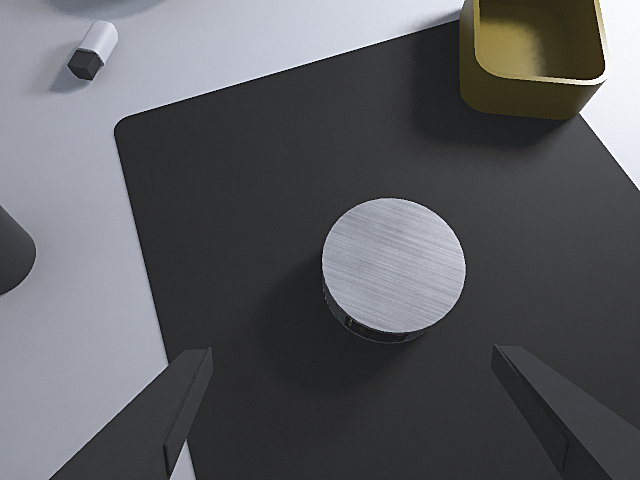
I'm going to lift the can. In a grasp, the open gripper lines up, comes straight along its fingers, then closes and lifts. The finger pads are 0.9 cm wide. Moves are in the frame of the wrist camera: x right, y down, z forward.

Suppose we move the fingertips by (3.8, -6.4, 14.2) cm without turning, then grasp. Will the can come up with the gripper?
No
